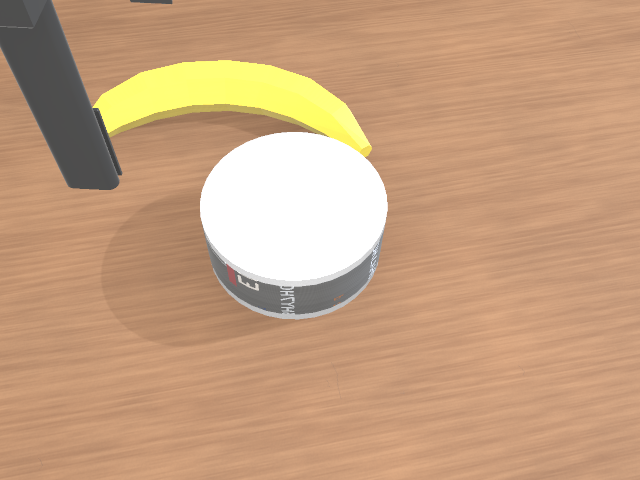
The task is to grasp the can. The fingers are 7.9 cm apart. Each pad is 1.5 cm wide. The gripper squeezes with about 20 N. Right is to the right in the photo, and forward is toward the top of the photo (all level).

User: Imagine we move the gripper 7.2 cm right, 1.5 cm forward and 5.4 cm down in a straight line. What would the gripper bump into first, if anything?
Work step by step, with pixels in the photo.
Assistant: Path of the gripper's tip: [127, 78] to [341, 158]
Height above the table: 12.2 cm to 6.8 cm
Nothing is in the way.
Answer: Nothing
